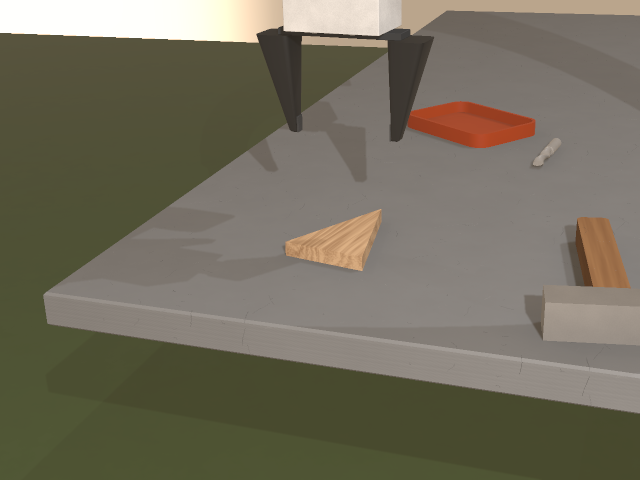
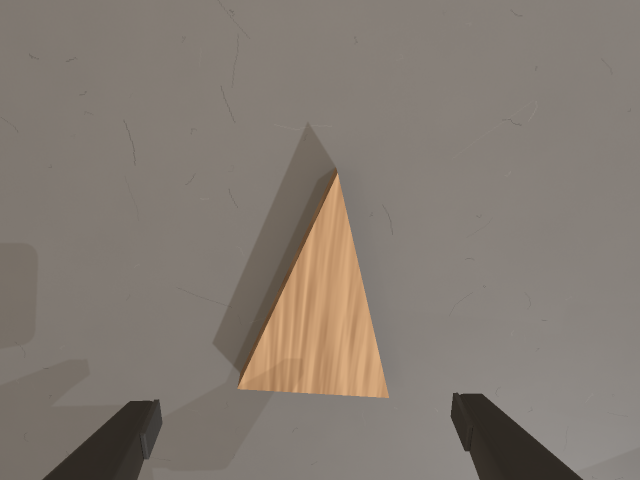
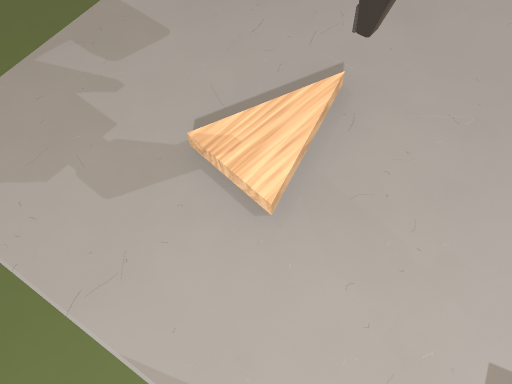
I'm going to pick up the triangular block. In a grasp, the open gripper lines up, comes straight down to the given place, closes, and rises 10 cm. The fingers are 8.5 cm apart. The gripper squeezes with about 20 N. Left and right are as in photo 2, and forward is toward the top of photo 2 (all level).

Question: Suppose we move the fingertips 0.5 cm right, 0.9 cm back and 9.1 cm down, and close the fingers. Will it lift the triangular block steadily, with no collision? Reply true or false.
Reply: true
